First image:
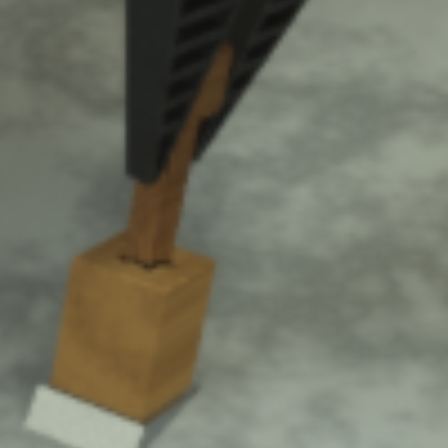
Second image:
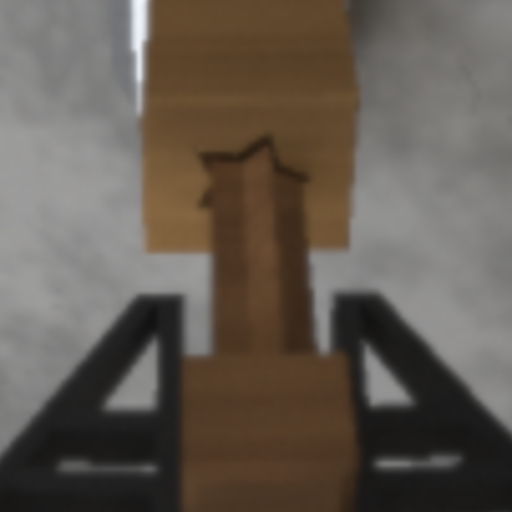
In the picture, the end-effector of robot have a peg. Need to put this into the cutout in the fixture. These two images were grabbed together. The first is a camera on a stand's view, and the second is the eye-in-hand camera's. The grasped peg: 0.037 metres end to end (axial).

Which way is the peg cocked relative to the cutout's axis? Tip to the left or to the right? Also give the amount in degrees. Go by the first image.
0 degrees

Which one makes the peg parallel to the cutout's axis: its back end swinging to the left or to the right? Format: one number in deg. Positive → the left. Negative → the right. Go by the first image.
0
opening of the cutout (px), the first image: (145, 258)
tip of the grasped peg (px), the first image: (145, 256)
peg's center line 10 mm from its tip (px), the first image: (156, 201)
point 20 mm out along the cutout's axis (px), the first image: (166, 145)
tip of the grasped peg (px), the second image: (251, 180)
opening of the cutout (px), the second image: (248, 180)
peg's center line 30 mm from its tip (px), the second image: (263, 442)
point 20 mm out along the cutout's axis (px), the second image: (255, 342)
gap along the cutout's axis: 0.2 mm
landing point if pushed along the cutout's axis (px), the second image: (251, 179)
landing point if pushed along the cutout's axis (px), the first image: (145, 257)
